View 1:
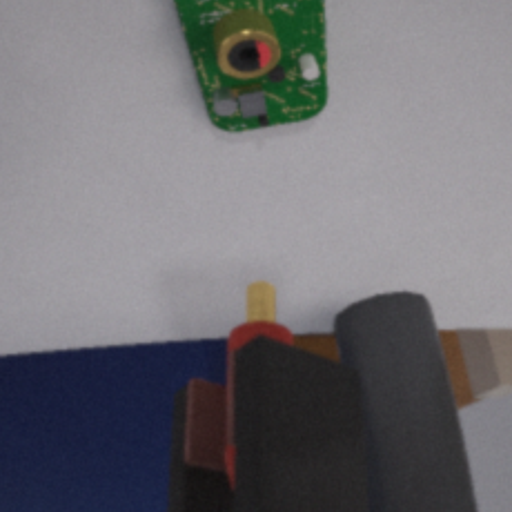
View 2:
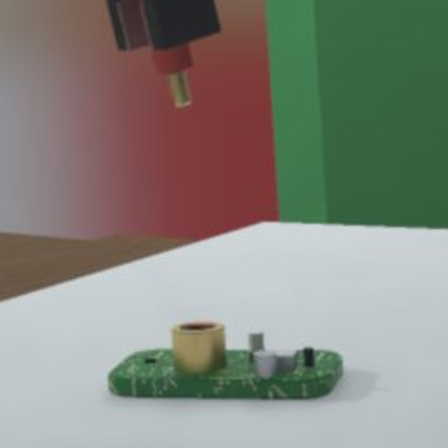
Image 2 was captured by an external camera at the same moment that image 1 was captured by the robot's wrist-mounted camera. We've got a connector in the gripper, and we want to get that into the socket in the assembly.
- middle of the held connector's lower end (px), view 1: x=260, y=286
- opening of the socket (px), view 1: x=249, y=56
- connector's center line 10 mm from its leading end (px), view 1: x=260, y=332
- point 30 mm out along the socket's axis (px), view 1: x=267, y=131
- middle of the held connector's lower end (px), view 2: x=183, y=104
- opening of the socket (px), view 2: x=197, y=326
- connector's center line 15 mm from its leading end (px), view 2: x=171, y=56
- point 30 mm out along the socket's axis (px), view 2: x=191, y=227
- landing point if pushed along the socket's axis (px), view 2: x=197, y=332
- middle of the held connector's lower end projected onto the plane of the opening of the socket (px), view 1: x=222, y=66
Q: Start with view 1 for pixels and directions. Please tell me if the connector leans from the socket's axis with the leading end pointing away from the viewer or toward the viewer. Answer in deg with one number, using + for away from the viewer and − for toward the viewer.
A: 8
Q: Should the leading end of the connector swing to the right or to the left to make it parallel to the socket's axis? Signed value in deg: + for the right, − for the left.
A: -8
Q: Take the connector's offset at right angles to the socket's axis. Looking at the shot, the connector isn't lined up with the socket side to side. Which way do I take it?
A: Right
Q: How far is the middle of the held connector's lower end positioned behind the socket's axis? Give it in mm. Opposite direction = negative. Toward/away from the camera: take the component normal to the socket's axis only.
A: 1.8
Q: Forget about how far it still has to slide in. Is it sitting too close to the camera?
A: No
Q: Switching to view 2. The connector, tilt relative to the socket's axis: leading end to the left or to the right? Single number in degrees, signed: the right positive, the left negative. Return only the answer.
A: 10
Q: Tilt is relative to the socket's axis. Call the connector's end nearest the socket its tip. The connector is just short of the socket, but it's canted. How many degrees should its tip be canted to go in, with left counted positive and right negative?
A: +10°
